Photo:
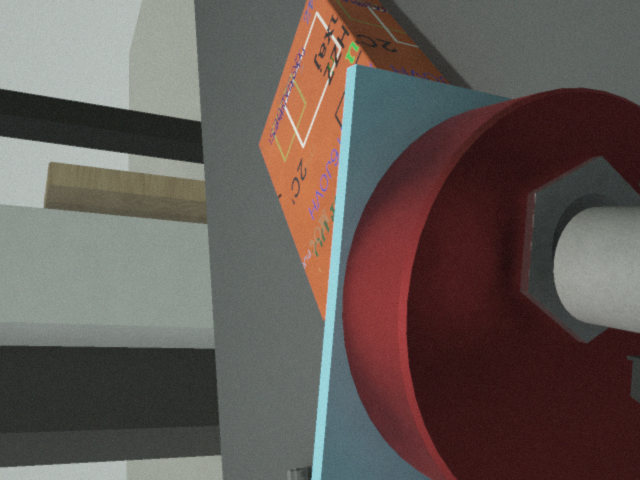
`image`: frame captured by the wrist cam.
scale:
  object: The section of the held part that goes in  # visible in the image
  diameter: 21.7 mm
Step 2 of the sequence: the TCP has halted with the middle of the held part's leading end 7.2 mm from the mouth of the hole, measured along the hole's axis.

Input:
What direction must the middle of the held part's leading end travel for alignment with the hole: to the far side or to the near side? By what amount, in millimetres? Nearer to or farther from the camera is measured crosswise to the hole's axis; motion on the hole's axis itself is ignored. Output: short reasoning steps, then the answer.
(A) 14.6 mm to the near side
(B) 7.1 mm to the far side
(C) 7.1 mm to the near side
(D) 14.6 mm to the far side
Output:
Leading end at (596, 265), hole at (594, 249)
Gap along the axis ≈ 7.2 mm
Pushed straight in, it lands at (567, 263)
Its miss has a component of 26.5 px to the near side
Scale that way ≈ 3.75 px/mm
Offset = 26.5 / 3.75 = 7.1 mm
Answer: B
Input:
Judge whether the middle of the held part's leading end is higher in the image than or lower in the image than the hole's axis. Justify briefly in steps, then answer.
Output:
Leading end at (596, 265), hole at (594, 249)
Gap along the axis ≈ 7.2 mm
Pushed straight in, it lands at (567, 263)
Its miss has a component of 15.2 px toward the bottom of the picture
Scale that way ≈ 5.06 px/mm
Offset = 15.2 / 5.06 = 3.0 mm
Answer: Lower
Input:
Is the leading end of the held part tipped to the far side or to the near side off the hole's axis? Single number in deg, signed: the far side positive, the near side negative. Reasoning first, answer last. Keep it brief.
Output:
If it were straight, the held part would be seen about 48° from end-on
It's seen about 49° from end-on
Its tail end leans 49 - 48 = 1° to the far side, so its leading end points to the near side
Answer: -1
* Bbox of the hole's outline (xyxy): [552, 193, 633, 304]
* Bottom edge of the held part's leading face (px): (592, 323)
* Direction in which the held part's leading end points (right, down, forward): [-0.44, -0.04, 0.90]
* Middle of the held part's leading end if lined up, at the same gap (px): (624, 250)
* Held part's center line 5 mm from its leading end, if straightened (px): (619, 266)
